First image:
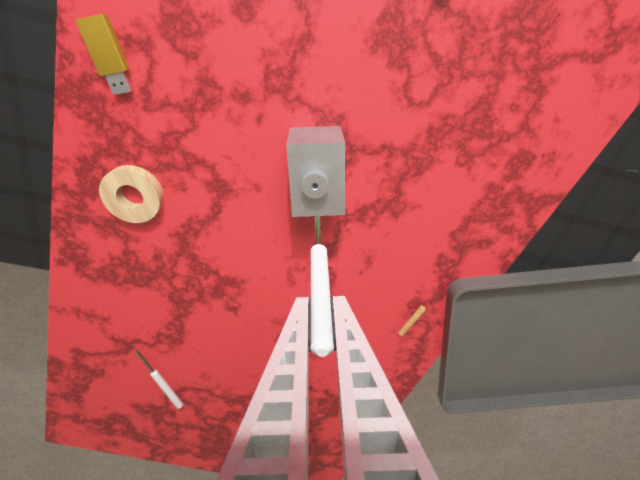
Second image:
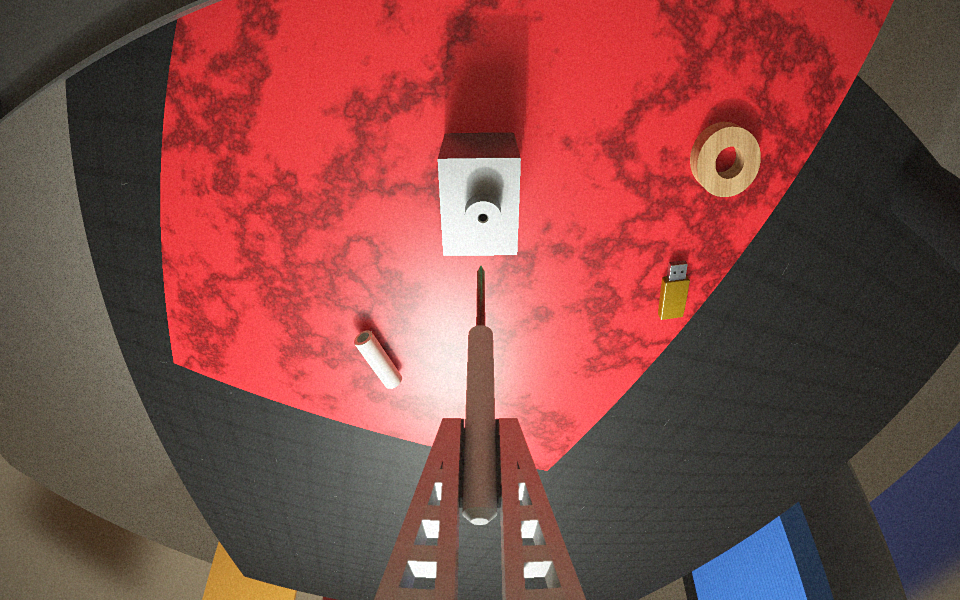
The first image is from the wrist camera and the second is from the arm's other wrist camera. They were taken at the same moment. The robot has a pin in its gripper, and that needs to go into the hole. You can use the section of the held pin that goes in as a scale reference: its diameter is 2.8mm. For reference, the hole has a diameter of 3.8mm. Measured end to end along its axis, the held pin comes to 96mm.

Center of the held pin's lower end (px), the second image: (481, 265)
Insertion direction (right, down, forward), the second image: [0.00, -0.61, 0.79]
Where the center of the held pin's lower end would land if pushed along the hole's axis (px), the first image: (316, 186)
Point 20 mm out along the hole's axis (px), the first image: (315, 199)
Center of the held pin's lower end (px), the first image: (317, 214)
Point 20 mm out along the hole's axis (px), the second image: (483, 240)
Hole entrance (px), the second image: (483, 218)
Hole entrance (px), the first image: (315, 186)
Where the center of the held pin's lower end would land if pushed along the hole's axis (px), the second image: (480, 218)
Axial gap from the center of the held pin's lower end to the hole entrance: 38.3 mm

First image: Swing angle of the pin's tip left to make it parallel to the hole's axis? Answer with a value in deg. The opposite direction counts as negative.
0
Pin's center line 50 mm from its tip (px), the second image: (480, 365)

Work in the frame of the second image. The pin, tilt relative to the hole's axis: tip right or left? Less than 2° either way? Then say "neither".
neither
